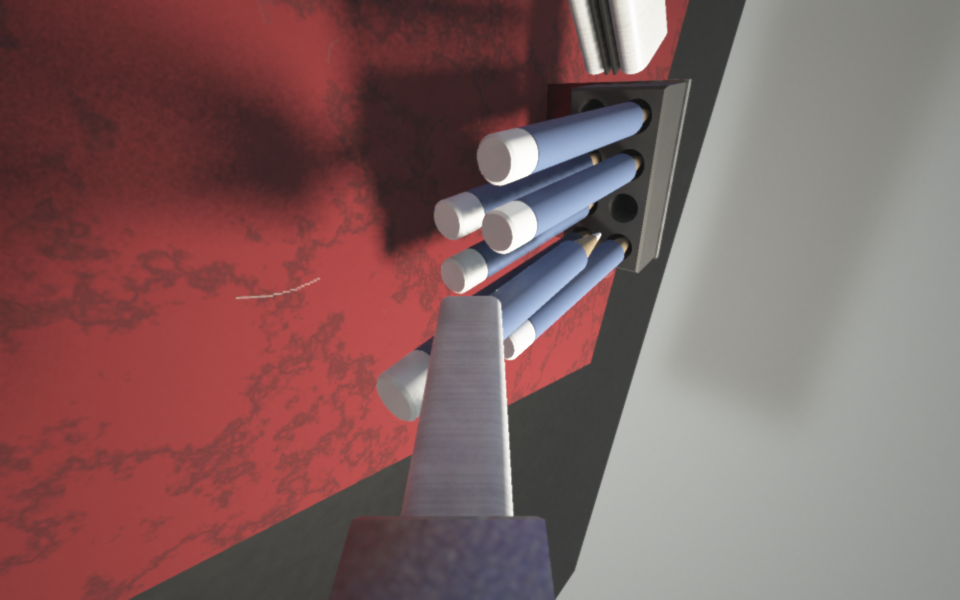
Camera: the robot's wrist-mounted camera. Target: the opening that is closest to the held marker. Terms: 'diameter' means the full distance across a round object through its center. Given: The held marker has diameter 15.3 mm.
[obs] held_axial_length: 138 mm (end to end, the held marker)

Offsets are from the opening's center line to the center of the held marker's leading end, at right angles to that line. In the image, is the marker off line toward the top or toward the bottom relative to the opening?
Toward the bottom
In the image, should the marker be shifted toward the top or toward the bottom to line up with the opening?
Toward the top
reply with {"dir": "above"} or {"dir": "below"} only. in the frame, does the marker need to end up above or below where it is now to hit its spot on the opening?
{"dir": "above"}
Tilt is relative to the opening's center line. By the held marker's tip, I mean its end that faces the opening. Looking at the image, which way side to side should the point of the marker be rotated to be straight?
Right
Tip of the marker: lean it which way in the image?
Right
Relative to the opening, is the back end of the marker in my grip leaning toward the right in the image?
Yes
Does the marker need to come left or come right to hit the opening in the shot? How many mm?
Left, 2.3 mm
